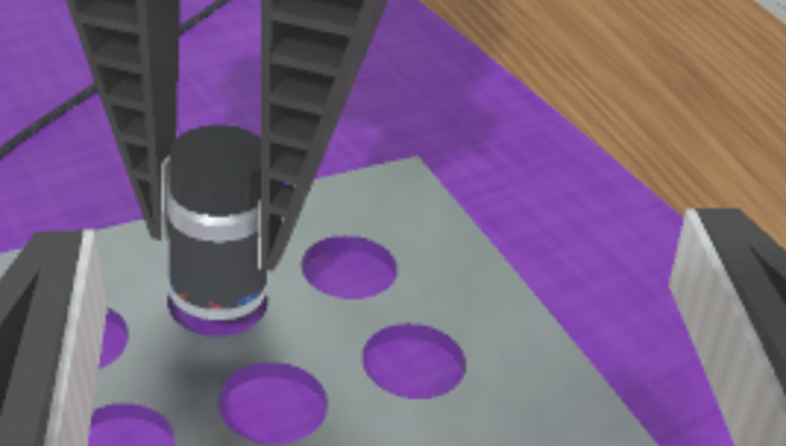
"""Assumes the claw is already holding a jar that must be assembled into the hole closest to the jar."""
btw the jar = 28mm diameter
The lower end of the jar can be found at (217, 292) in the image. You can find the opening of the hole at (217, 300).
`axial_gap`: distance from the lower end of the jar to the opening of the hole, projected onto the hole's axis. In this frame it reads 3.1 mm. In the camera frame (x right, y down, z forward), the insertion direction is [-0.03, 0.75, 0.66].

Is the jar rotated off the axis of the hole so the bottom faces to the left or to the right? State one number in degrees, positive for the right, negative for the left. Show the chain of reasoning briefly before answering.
Bottom at (217, 292)
30 mm back along its center line: (218, 209)
If it were straight, that would be at (216, 211)
The difference has a component of 2.0 px to the right
At about 3.65 px/mm, that's 2.0 / 3.65 = 0.5 mm
Its back end leans asin(0.5 / 30) = 1° that way, so its bottom points to the left
Answer: -1
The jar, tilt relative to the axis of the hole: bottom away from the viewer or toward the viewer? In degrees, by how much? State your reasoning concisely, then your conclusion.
Bottom at (217, 292)
30 mm back along its center line: (218, 209)
If it were straight, that would be at (216, 211)
The difference has a component of 2.4 px away from the viewer
At about 2.26 px/mm, that's 2.4 / 2.26 = 1.1 mm
Its back end leans asin(1.1 / 30) = 2° that way, so its bottom points toward the viewer
Answer: Toward, 2°
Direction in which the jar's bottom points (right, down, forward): [-0.05, 0.78, 0.63]
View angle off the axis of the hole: 47°
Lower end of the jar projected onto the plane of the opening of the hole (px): (217, 300)
